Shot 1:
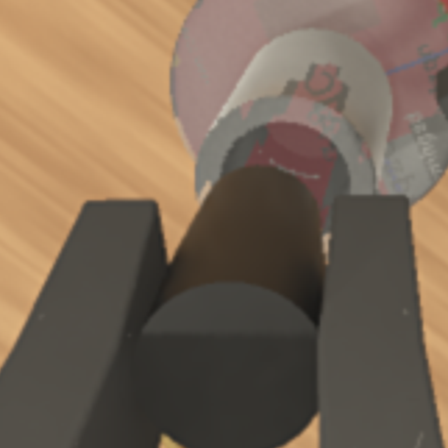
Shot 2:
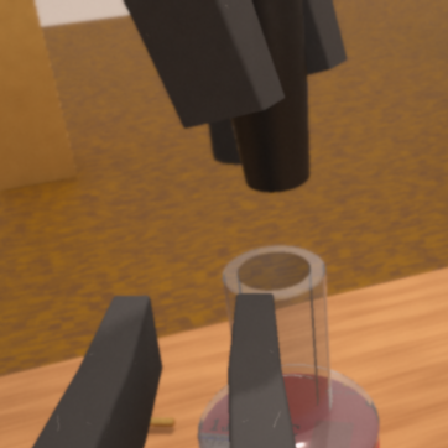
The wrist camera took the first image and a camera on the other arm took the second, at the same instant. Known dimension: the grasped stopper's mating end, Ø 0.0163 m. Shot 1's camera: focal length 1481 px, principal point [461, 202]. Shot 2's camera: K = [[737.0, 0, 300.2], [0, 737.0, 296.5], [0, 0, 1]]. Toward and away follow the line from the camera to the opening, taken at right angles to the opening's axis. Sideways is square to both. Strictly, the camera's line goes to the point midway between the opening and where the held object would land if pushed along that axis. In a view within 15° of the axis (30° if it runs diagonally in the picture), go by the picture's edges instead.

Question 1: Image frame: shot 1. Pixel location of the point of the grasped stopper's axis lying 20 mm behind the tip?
[247, 288]
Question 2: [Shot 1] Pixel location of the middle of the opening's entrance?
[285, 184]
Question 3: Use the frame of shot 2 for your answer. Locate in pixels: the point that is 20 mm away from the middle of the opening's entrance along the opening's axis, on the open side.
[266, 191]
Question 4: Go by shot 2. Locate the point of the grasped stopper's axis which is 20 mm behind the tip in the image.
[265, 84]
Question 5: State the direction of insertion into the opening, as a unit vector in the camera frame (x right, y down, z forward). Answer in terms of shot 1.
[0.01, -0.32, 0.95]
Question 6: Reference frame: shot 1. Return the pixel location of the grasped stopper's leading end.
[260, 222]
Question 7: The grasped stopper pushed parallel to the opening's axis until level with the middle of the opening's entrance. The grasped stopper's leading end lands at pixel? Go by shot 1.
[285, 159]
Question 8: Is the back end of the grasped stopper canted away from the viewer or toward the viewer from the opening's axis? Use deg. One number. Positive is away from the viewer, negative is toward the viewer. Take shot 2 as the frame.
-3
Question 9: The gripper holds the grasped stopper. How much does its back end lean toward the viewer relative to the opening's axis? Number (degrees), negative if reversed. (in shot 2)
3
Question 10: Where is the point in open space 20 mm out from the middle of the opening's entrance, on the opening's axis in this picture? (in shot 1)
[265, 237]
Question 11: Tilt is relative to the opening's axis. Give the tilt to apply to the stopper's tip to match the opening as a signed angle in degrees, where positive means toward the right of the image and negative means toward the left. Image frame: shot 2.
-2°
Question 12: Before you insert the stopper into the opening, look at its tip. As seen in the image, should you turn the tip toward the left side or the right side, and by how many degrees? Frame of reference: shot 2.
The left side, 2 degrees
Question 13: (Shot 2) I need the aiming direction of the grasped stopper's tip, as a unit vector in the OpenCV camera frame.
[0.10, 0.80, 0.60]
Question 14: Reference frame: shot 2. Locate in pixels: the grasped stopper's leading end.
[277, 176]
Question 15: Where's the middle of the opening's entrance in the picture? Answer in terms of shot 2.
[273, 270]
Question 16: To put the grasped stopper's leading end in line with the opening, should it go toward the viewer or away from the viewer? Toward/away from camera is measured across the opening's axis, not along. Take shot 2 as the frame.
away
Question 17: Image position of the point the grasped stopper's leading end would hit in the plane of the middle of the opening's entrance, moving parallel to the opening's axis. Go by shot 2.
[285, 274]
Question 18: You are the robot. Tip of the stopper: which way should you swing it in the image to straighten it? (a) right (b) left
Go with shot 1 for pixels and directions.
a
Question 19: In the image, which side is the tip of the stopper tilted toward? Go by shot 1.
Left
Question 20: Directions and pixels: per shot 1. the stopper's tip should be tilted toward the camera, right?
yes
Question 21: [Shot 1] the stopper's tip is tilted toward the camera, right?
no
